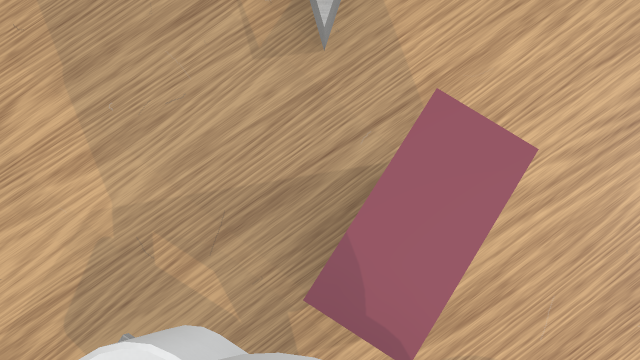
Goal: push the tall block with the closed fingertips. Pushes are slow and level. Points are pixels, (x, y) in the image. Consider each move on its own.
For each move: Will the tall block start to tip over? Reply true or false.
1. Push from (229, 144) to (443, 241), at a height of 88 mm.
true
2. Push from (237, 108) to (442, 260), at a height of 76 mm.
true
